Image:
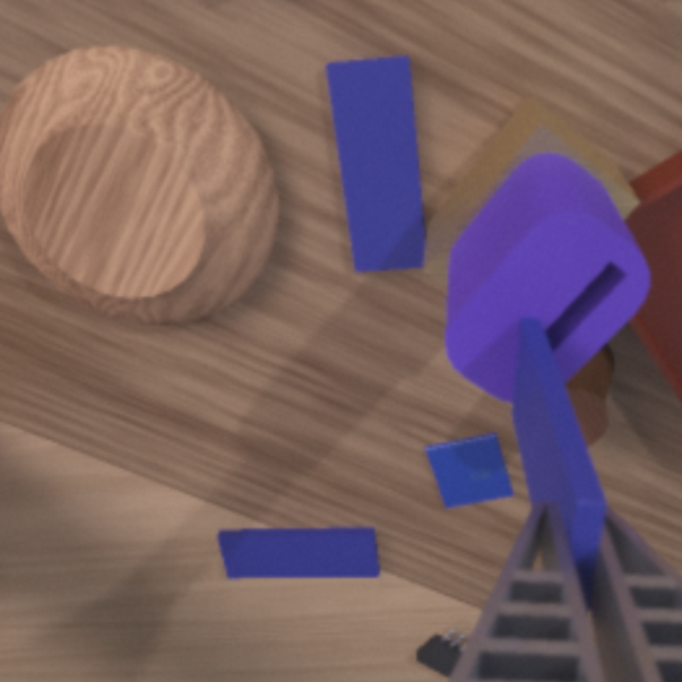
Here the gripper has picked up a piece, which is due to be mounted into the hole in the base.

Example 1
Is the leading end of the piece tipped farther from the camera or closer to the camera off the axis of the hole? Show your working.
Leading end at (525, 367)
50 mm back along its center line: (562, 502)
If it were straight, that would be at (546, 519)
The difference has a component of 13.4 px closer to the camera
At about 4.6 px/mm, that's 13.4 / 4.6 = 2.9 mm
Its tail end leans asin(2.9 / 50) = 3° that way, so its leading end points farther from the camera
Final answer: farther
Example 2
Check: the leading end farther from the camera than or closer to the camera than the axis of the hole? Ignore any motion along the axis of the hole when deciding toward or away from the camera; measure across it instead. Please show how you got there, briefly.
Leading end at (525, 367), hole at (578, 310)
Gap along the axis ≈ 1.1 mm
Pushed straight in, it lands at (524, 364)
Its miss has a component of 42.1 px farther from the camera
Scale that way ≈ 3.91 px/mm
Offset = 42.1 / 3.91 = 10.8 mm
Final answer: farther
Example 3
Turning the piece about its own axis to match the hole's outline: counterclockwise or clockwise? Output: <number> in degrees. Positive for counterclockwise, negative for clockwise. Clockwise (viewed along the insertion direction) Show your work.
Across its leading end, its midline runs from (515, 367) to (534, 367)
Matched to the hole, that would run from (517, 362) to (532, 372)
So it's rolled about 34° counterclockwise
Final answer: -34
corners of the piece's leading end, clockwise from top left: (520, 317), (539, 318), (529, 414), (511, 413)
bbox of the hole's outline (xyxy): [532, 261, 628, 356]
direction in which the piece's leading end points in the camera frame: [0.01, -0.42, 0.91]
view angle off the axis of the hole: 28°
